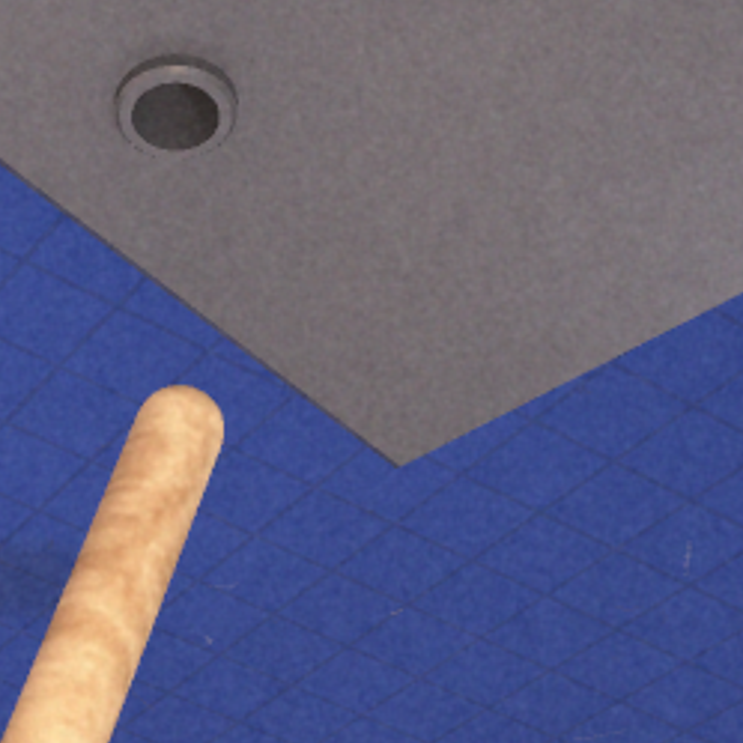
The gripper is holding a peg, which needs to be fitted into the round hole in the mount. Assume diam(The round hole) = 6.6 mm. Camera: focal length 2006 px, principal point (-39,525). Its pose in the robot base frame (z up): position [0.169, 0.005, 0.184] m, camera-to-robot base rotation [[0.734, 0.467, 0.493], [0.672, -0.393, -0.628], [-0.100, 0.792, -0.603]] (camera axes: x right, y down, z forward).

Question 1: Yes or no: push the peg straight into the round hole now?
No. Tilt the peg's tail end 15° right, pivoting on its leading end. Shift the peg 2.1 mm left and 1.8 mm farther from the camera. Then guide it straight in.
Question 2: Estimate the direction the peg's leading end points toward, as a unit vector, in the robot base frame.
[0.18, 0.19, -0.97]
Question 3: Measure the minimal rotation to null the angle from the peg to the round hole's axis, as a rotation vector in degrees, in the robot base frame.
[-11, 10, 0]
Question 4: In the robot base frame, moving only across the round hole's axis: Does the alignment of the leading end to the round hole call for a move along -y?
yes
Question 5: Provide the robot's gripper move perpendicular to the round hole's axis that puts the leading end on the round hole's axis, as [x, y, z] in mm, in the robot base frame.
[-0.2, -2.7, 0.0]
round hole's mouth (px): (175,117)
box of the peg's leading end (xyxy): [172, 384, 211, 412]
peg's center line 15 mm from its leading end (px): (121,575)
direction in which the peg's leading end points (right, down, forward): [0.35, -0.76, 0.55]
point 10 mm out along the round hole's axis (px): (170,210)
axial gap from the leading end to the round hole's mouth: 29.3 mm
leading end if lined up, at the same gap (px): (159,414)
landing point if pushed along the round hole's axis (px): (204,99)
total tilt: 15°
